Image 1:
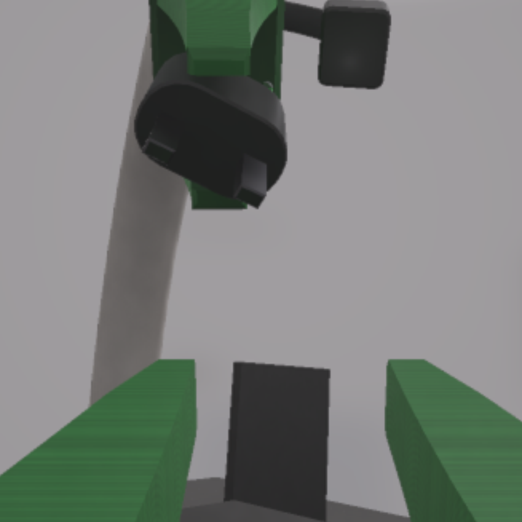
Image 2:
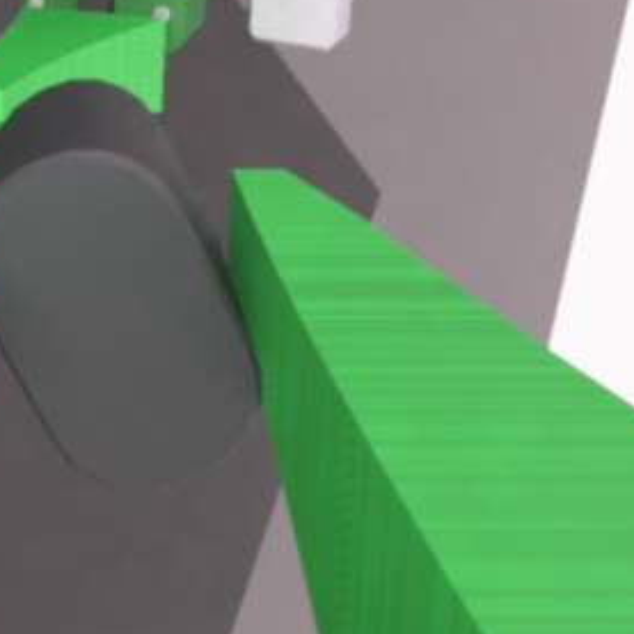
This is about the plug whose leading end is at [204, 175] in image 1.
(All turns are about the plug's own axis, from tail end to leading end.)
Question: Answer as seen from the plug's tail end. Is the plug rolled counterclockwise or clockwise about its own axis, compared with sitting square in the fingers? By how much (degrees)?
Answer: Counterclockwise, 27°
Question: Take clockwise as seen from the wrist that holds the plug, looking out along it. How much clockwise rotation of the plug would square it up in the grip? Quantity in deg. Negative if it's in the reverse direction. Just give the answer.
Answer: 27
